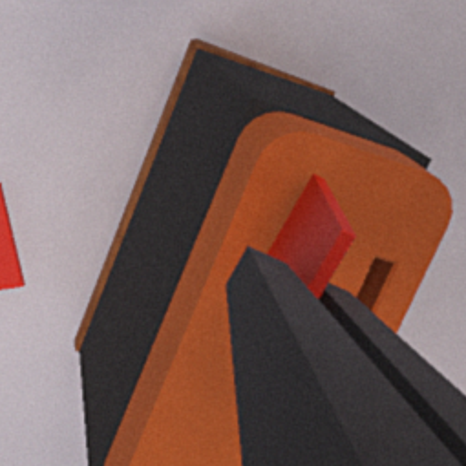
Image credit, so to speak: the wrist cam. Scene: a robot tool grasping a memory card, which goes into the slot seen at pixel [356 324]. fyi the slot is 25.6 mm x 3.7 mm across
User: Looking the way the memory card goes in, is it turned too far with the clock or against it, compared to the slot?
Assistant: With it

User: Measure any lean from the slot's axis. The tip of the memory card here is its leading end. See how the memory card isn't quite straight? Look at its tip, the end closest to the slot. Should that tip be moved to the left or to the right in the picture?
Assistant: Left

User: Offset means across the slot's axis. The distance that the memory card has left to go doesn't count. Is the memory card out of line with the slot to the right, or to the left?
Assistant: left

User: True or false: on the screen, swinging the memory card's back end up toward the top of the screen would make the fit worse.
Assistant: True

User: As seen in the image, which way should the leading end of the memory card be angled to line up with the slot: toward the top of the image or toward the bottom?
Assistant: top

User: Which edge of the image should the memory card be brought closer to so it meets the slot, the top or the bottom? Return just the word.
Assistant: bottom

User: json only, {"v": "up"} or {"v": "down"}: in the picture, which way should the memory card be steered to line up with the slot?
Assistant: {"v": "down"}
